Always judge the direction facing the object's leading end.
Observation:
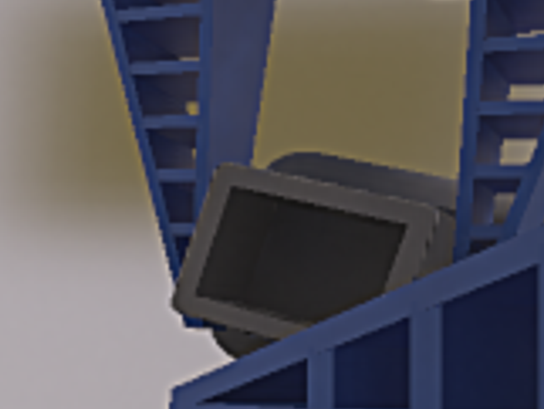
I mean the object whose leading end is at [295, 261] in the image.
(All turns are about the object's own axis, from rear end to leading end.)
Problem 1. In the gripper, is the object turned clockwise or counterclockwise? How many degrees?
13° clockwise

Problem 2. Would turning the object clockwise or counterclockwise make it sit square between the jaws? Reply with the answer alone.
Counterclockwise
